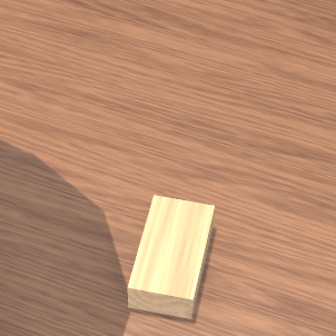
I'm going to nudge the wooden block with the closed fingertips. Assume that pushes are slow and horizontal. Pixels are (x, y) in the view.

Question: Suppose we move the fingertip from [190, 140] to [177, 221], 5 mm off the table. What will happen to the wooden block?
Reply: It slides along with almost no turn.
